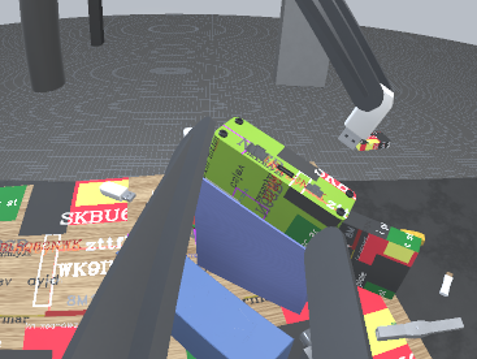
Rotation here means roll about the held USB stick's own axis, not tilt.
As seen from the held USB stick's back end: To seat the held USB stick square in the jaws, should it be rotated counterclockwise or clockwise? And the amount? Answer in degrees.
clockwise, 13°
